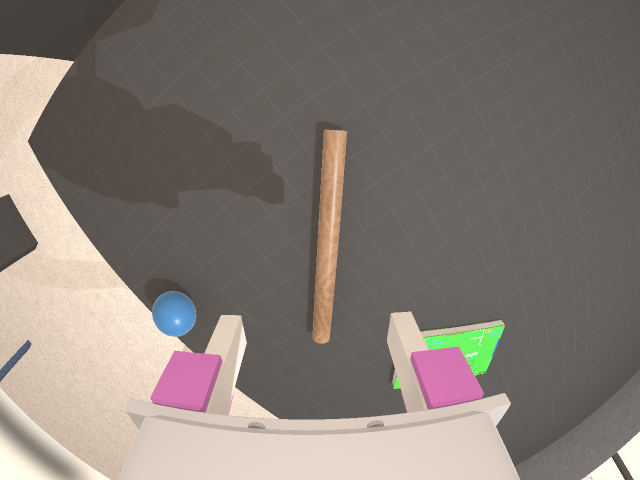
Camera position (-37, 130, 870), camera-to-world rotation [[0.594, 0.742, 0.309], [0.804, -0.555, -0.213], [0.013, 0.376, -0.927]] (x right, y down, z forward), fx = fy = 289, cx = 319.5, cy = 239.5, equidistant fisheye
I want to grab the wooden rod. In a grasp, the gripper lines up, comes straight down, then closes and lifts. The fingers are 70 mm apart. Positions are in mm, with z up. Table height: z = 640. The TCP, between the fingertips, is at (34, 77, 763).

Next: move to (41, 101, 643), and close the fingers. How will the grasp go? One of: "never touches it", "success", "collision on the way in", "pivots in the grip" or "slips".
success

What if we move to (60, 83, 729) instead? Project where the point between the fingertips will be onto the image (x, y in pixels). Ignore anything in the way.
(350, 314)

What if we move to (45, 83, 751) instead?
(337, 323)

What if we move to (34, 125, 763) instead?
(403, 277)

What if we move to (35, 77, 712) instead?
(316, 277)
